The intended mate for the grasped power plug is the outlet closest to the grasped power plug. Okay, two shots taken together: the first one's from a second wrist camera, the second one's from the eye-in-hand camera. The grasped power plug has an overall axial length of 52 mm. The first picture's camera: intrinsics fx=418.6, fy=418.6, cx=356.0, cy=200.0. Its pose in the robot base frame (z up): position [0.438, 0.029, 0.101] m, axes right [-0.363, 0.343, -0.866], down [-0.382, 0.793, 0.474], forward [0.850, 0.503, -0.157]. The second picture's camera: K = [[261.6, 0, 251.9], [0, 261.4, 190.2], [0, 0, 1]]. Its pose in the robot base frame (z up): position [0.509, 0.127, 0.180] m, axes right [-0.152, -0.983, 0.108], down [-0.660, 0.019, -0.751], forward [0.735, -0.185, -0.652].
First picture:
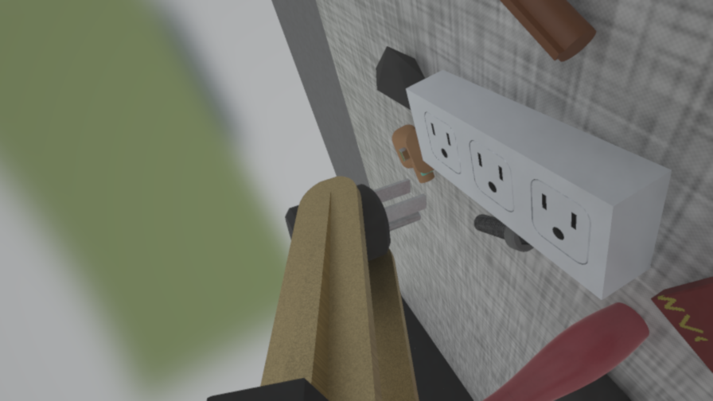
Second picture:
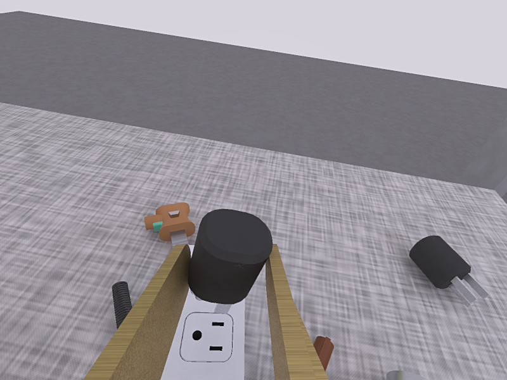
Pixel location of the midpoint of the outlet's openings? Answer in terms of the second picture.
(207, 335)
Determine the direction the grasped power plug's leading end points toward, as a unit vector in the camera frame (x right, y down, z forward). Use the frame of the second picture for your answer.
[-0.29, 0.74, 0.60]
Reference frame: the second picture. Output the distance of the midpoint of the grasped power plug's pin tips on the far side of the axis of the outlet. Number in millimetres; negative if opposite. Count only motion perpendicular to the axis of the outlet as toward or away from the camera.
5.9
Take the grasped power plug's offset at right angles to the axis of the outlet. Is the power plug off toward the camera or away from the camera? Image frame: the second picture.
away from the camera
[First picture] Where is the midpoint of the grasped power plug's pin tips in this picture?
(418, 203)
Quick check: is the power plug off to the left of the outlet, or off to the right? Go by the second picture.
It's off to the right.
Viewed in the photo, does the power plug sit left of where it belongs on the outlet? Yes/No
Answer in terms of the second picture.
No
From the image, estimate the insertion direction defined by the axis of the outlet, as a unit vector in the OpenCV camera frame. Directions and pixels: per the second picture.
[-0.11, 0.75, 0.65]
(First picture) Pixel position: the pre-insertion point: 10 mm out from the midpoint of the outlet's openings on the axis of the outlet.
(471, 187)
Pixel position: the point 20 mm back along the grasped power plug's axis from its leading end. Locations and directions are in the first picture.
(373, 219)
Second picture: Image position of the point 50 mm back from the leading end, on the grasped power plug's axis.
(237, 233)
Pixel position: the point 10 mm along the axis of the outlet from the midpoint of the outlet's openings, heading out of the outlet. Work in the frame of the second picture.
(207, 328)
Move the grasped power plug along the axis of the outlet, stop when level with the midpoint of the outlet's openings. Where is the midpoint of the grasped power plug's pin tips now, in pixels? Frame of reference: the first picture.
(481, 167)
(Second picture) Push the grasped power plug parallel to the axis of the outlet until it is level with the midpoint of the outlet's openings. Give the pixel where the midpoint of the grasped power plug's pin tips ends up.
(211, 324)
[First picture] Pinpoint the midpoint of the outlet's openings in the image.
(491, 176)
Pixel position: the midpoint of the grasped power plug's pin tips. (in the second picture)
(211, 298)
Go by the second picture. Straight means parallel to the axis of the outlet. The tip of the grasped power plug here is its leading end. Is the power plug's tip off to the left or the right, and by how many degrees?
The left, 11°
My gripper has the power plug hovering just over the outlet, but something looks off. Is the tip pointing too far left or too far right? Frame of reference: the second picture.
Too far left.
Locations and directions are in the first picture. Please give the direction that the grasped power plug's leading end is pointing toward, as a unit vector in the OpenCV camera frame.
[0.92, -0.32, 0.25]
